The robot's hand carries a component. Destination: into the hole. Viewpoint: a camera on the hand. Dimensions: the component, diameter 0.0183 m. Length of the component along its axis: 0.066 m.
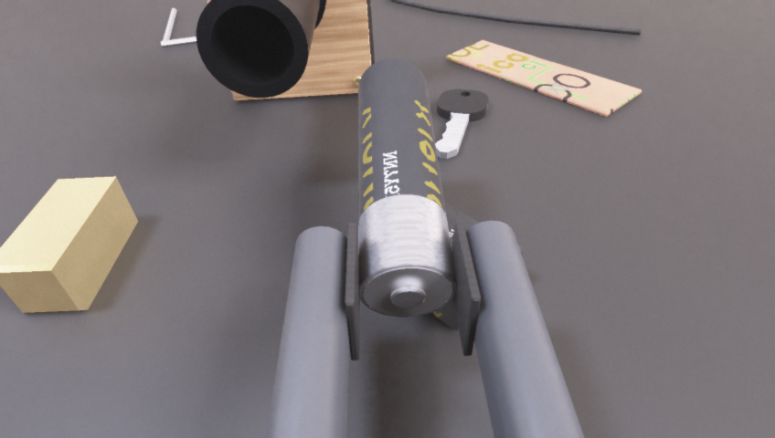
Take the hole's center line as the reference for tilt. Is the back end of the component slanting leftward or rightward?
It slants rightward.
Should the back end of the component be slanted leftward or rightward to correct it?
It should be slanted leftward.
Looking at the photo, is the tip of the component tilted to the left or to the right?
To the left.
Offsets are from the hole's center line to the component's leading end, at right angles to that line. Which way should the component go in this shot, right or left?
It should go left.
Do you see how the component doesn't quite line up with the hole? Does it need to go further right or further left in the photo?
It needs to go further left.
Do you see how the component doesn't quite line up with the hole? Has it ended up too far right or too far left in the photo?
It's ended up too far right.
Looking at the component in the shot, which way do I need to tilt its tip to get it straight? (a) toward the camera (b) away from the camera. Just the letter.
b
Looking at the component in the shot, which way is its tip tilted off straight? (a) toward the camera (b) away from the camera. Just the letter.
a
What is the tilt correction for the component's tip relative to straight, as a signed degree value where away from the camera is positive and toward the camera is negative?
+9°
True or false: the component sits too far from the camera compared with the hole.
True
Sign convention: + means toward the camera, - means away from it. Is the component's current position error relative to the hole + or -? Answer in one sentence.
The error is -.
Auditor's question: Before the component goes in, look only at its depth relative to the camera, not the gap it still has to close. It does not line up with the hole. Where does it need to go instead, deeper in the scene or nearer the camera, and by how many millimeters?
Nearer the camera, 2.0 mm
